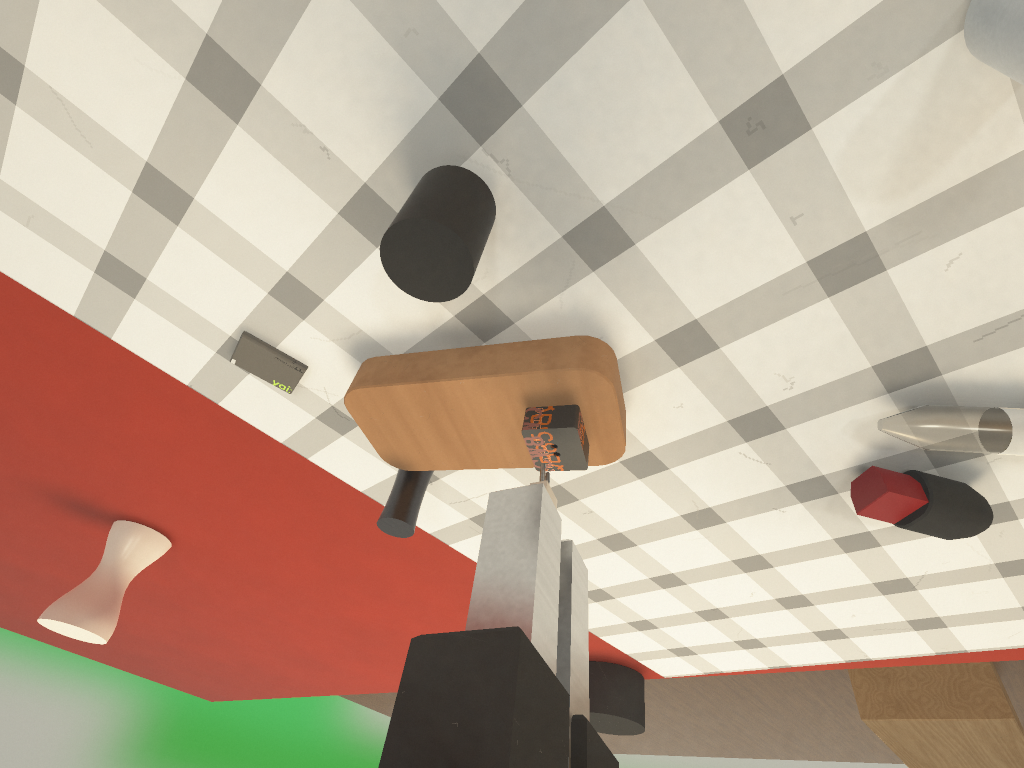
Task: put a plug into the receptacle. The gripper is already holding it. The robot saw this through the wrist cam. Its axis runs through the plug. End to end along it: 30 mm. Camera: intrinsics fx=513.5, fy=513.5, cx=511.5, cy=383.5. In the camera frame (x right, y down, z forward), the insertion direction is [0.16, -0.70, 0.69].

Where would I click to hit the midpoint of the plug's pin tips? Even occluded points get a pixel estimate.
(545, 469)

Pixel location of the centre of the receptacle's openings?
(555, 450)

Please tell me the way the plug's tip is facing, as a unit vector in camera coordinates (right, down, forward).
[0.11, -0.62, 0.78]

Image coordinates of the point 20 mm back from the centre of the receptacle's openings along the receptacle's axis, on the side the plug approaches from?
(547, 513)

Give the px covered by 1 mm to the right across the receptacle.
3.6

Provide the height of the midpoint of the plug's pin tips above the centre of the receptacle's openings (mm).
9 mm

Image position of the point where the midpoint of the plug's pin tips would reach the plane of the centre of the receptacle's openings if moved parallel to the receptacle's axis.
(549, 442)

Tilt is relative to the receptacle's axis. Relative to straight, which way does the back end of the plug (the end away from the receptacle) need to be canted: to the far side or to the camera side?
Far side

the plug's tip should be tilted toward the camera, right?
yes

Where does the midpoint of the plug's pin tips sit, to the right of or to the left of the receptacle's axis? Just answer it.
Left

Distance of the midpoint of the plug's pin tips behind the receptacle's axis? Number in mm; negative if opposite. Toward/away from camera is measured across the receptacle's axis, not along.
-3

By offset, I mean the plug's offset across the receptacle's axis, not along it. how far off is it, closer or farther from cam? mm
closer, 3 mm
